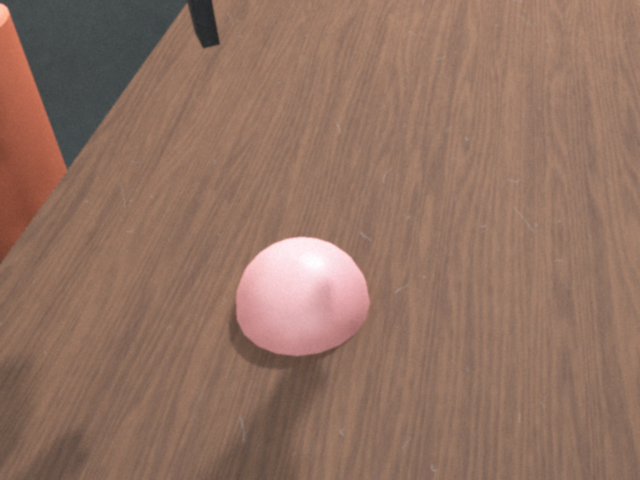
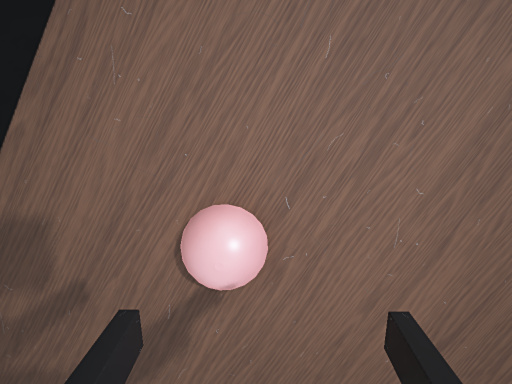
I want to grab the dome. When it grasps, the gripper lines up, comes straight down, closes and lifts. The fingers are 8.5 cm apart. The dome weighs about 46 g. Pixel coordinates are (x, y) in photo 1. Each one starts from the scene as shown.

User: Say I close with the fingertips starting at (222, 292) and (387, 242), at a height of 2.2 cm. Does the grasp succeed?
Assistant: No.

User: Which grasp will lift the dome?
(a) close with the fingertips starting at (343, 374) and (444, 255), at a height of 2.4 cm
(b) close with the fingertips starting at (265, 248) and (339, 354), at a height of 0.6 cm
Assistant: (b)

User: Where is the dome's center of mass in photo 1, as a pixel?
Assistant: (300, 286)
